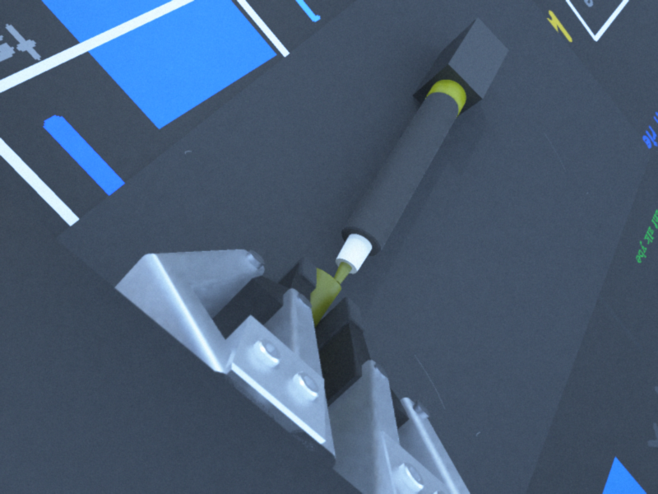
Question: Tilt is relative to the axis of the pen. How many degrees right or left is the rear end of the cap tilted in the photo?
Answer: 3° left.

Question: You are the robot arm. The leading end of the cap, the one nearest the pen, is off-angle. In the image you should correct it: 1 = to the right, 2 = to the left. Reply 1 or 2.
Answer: 2

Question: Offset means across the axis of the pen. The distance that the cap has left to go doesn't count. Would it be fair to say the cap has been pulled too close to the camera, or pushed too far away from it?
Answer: pulled

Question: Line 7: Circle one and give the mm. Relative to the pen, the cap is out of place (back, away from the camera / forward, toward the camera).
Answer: Forward, toward the camera, 3.3 mm

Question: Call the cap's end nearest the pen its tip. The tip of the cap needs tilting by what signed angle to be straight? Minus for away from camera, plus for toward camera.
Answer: -8°

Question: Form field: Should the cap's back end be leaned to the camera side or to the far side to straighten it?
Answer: The back end should be leaned 8° to the camera side.

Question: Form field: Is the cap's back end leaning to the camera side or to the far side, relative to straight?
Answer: The back end leans 8° to the far side.

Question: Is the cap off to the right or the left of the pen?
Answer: It's off to the left.

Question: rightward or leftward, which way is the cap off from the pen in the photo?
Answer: leftward
